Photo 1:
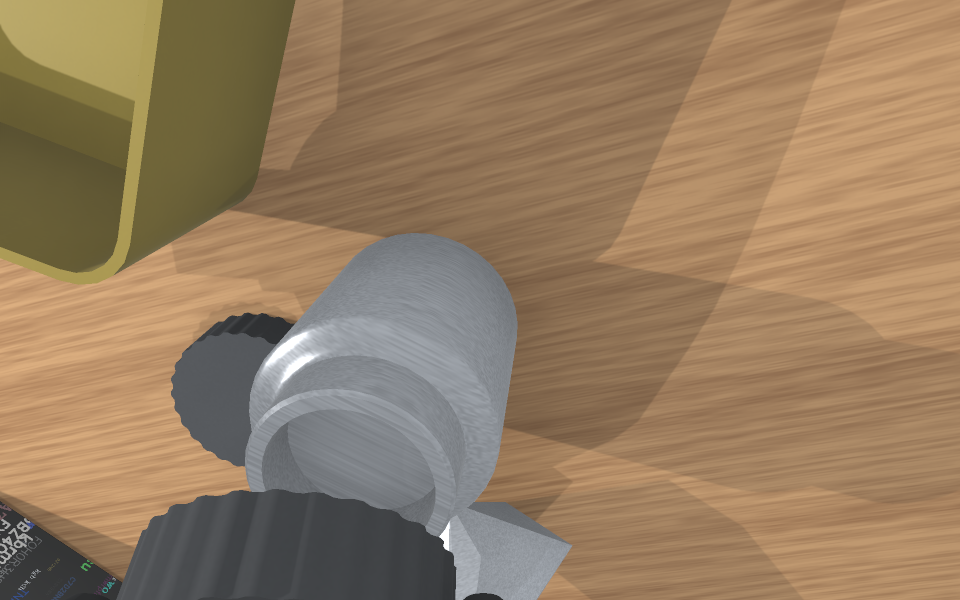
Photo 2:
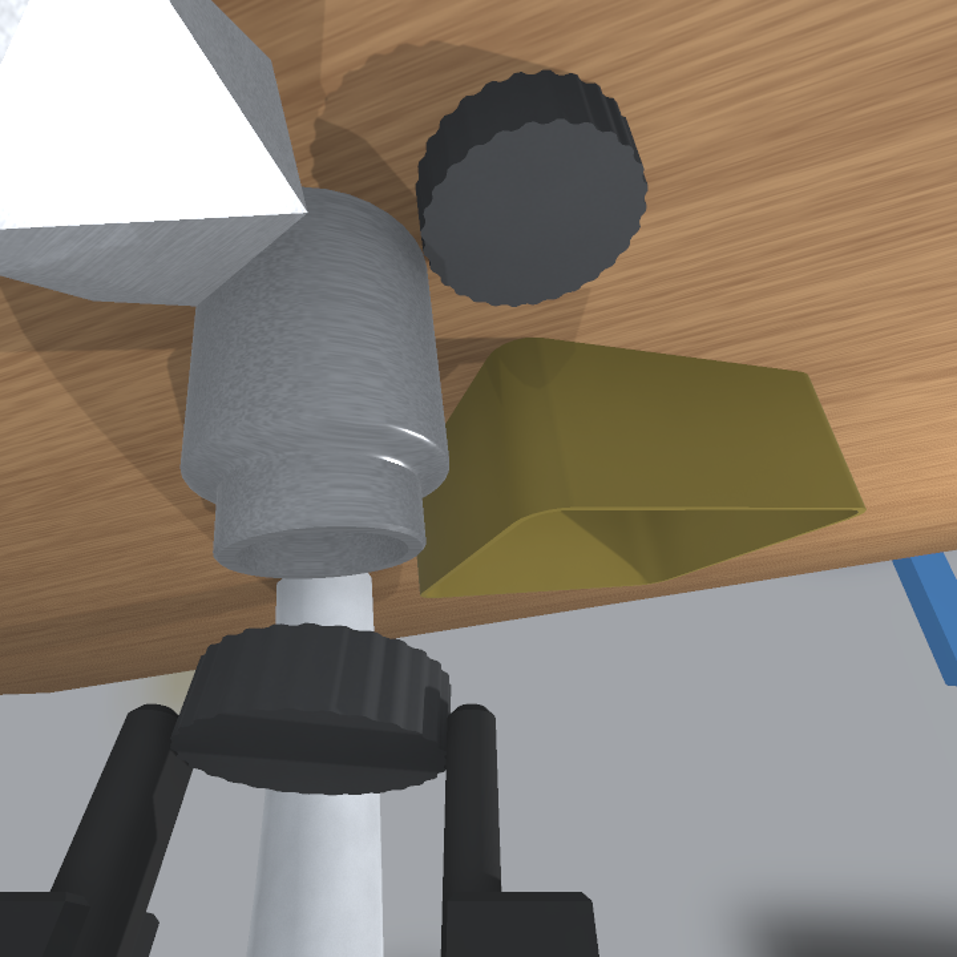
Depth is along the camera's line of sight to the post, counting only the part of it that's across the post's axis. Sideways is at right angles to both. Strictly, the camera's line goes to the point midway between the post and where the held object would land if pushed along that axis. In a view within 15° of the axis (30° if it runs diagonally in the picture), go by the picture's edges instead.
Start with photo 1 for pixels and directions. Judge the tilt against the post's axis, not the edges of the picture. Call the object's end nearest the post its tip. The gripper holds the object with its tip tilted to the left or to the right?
The tip is tilted to the left.

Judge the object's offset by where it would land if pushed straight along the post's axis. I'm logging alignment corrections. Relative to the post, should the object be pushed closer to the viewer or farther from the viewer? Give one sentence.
It should be pushed farther from the viewer.

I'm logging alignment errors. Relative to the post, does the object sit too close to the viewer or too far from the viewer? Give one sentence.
It sits too close to the viewer.

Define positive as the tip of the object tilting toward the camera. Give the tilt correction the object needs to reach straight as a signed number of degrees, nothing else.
-18
